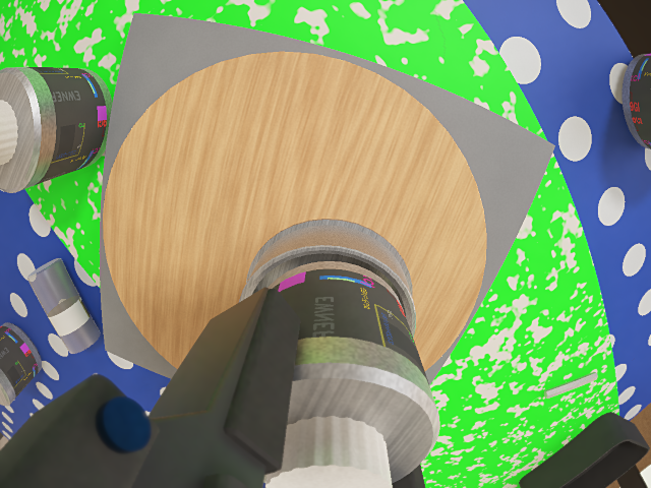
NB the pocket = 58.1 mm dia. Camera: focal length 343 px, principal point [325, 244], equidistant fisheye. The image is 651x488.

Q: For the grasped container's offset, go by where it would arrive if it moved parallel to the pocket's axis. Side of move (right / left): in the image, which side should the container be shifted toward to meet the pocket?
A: Left
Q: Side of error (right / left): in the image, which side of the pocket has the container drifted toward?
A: Right
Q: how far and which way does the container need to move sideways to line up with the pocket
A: 1.2 mm left
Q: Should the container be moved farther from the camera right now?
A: Yes
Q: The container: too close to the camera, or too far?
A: Too close
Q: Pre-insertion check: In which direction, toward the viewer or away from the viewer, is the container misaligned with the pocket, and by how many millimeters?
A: Toward the viewer, 4.6 mm
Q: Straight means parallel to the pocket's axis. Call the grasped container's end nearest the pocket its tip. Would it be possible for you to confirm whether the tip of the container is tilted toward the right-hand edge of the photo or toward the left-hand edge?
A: It is tilted toward the left-hand edge.
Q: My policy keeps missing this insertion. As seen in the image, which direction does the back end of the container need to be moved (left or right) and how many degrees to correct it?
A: Left, 2 degrees
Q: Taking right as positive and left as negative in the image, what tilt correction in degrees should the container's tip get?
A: 2°
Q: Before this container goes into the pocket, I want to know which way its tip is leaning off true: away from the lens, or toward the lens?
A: Away from the lens
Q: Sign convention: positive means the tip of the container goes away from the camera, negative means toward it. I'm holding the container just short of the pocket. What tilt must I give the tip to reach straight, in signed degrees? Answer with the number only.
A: -2
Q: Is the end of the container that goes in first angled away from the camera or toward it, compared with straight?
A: away
